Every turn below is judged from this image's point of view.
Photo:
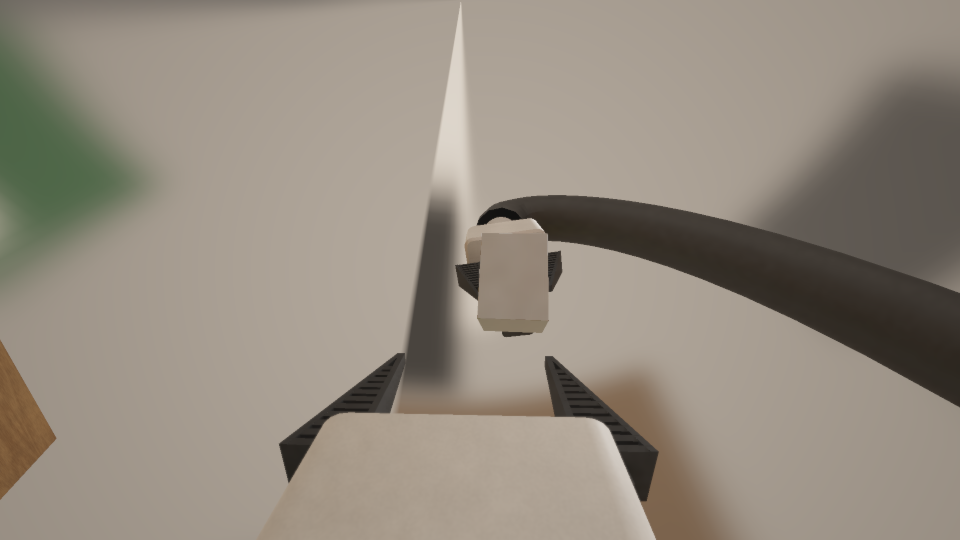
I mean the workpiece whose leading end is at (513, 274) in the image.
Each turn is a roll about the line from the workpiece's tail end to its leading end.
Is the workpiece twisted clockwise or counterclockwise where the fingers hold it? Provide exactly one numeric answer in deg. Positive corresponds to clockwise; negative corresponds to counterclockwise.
9
